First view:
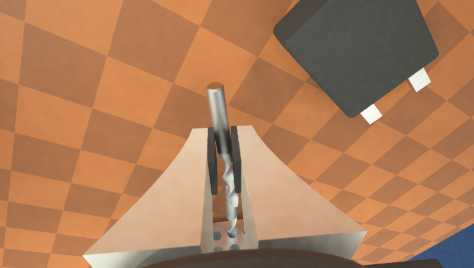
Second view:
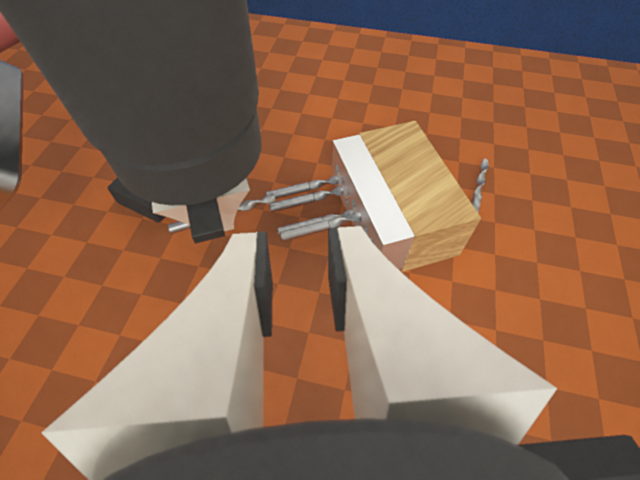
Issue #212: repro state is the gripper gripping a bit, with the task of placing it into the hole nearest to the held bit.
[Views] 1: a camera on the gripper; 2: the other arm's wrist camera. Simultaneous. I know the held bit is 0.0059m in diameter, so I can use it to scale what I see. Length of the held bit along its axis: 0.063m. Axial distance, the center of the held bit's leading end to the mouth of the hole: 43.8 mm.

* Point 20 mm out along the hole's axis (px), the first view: (234, 230)

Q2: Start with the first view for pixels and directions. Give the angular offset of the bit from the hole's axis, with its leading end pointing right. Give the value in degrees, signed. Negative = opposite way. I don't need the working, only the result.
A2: +4

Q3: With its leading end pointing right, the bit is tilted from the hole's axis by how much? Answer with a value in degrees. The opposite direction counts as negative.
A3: +4
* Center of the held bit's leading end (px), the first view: (233, 202)

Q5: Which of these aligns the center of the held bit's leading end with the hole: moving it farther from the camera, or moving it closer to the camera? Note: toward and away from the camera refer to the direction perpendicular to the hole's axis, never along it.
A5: Closer

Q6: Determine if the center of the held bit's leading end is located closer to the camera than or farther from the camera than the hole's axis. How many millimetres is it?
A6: Farther, 0.9 mm
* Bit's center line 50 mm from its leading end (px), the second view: (192, 222)
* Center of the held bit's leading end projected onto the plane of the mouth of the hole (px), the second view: (342, 181)
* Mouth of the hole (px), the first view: (234, 249)
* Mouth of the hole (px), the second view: (342, 180)
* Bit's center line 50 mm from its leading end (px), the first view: (219, 119)
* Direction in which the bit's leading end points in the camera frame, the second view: [0.93, -0.31, 0.21]
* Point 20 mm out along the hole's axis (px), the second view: (312, 187)
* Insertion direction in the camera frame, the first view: [0.01, 0.77, 0.64]
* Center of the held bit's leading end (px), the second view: (274, 197)
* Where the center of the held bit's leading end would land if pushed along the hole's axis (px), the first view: (234, 247)

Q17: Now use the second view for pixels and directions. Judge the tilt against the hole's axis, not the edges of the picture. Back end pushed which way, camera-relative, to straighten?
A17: Away from the camera.

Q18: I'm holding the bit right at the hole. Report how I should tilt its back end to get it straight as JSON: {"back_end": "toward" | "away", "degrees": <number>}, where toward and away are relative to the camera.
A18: {"back_end": "away", "degrees": 3}
